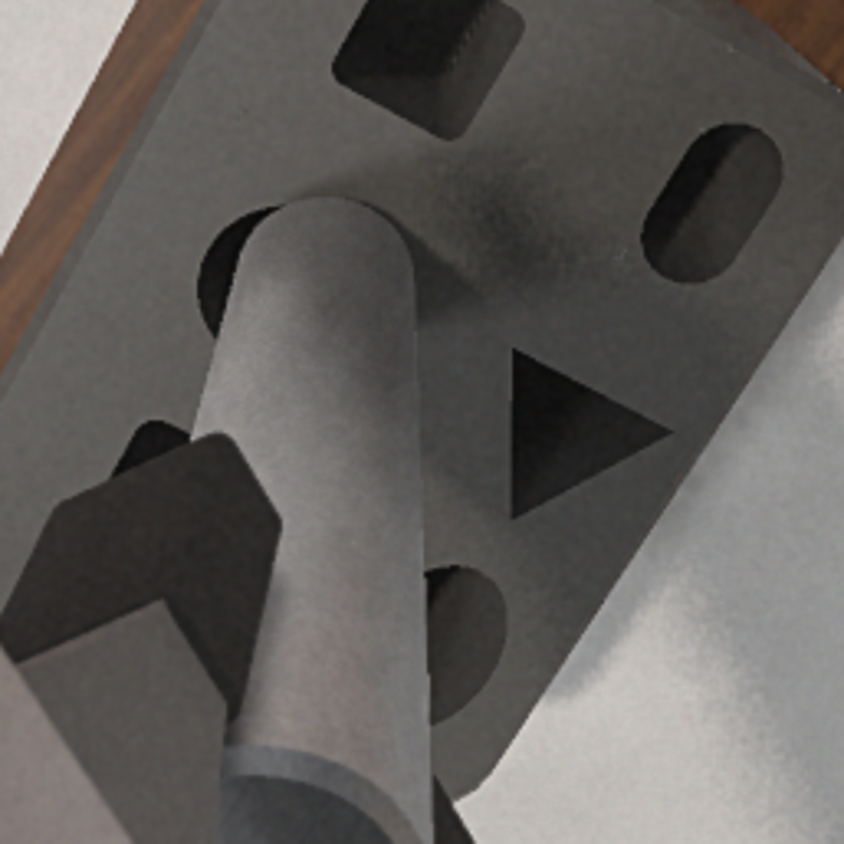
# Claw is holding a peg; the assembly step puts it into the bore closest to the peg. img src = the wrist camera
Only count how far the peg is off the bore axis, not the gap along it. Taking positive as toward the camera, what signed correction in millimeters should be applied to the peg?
-3.3 mm
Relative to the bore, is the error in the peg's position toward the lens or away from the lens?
Toward the lens
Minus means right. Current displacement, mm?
-4.3 mm
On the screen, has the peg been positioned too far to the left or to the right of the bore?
It has been positioned too far to the right.
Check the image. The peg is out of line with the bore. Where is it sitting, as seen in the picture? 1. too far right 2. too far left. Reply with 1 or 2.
1
